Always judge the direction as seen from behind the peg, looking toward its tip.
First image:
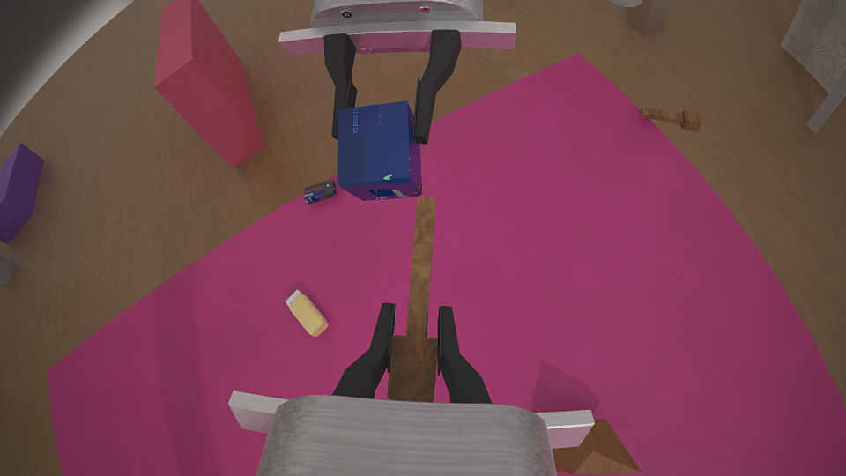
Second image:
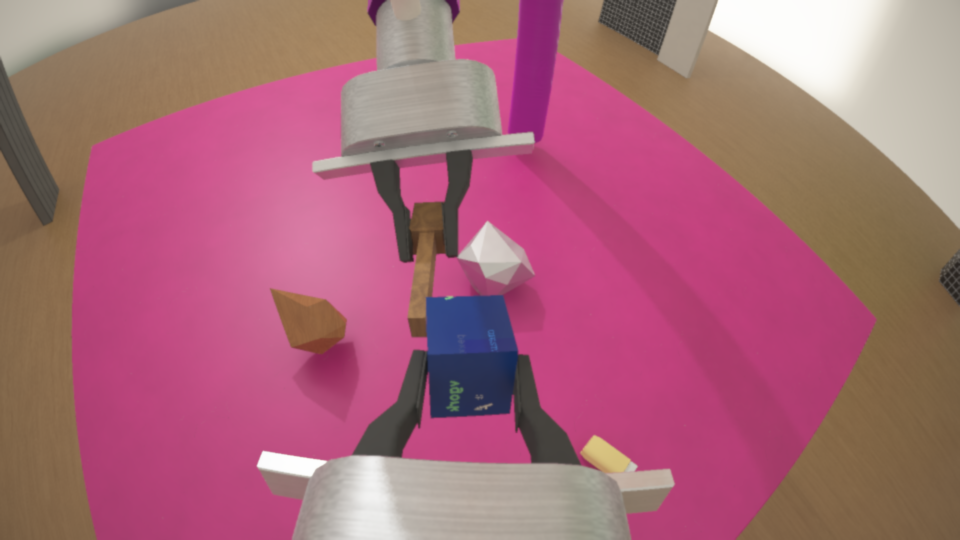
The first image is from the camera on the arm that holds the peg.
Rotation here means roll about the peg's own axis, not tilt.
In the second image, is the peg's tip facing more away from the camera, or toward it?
toward
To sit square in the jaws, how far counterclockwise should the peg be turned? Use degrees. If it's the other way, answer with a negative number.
-4.2
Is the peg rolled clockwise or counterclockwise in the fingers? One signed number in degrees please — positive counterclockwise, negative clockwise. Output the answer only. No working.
4.2
